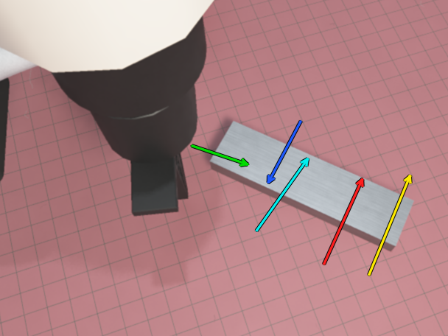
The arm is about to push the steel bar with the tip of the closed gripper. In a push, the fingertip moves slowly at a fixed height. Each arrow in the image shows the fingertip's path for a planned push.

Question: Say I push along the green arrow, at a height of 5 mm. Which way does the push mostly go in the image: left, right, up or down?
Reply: right

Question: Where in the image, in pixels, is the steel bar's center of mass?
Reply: (309, 184)

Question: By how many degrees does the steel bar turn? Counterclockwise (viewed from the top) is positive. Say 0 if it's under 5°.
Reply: 0
